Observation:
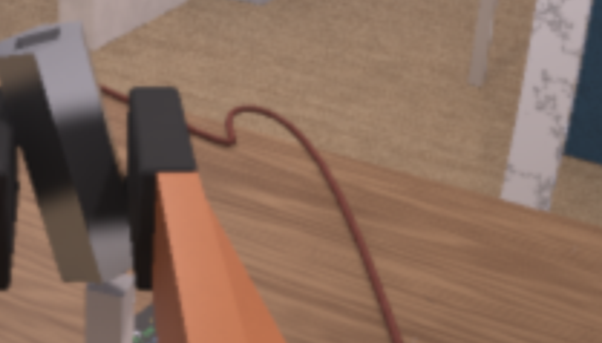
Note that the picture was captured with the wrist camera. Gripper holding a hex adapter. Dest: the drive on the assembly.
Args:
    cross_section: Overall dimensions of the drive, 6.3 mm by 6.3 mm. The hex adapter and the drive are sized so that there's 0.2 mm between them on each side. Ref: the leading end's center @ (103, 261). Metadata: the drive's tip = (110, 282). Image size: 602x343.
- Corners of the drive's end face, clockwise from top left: (99, 268), (136, 276), (122, 297), (84, 288)
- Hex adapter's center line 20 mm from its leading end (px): (69, 146)
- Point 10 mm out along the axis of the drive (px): (112, 228)
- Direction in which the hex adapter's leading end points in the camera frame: [0.26, 0.92, 0.30]
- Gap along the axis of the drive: 3.9 mm
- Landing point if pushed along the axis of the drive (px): (102, 282)

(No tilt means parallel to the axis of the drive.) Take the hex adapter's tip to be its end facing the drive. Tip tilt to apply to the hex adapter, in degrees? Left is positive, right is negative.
+16°

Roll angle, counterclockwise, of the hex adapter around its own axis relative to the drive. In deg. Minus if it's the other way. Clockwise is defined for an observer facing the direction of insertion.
22

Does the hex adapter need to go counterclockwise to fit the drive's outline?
No

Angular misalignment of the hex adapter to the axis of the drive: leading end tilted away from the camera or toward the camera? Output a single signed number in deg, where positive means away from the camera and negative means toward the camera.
-5

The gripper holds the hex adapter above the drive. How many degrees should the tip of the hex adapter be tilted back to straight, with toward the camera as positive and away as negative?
-5°
